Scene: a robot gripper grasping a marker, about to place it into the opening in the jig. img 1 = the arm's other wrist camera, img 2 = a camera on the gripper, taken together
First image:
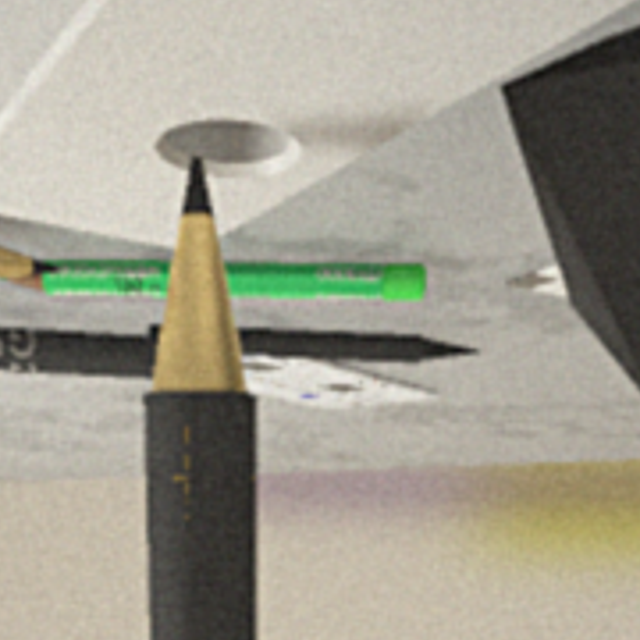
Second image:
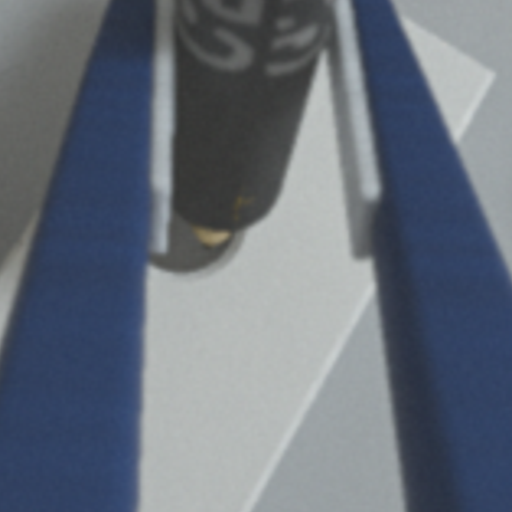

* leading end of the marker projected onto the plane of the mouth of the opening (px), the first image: (196, 134)

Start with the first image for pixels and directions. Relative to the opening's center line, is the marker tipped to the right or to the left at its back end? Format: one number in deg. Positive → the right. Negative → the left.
1
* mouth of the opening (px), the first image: (228, 150)
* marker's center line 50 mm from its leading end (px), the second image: (238, 81)
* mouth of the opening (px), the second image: (180, 210)
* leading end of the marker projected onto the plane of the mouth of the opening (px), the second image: (206, 248)

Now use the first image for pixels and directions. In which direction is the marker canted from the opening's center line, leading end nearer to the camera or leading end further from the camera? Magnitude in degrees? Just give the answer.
nearer, 3°

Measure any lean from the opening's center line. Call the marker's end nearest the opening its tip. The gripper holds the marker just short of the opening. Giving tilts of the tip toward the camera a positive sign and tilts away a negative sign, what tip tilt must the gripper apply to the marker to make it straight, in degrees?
-3°
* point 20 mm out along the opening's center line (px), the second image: (190, 163)

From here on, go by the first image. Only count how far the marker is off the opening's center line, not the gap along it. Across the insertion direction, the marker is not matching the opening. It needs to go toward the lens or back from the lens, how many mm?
Back from the lens, 4 mm.

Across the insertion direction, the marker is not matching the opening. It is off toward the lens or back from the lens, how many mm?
Toward the lens, 4 mm.
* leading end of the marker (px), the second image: (208, 243)
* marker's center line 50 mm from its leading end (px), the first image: (203, 598)
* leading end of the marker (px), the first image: (196, 158)

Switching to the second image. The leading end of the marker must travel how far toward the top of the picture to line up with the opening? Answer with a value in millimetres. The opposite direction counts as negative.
5

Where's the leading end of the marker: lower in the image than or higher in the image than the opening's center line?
lower

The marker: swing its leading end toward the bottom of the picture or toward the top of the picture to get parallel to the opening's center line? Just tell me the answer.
up

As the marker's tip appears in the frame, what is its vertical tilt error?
Tip tilted down
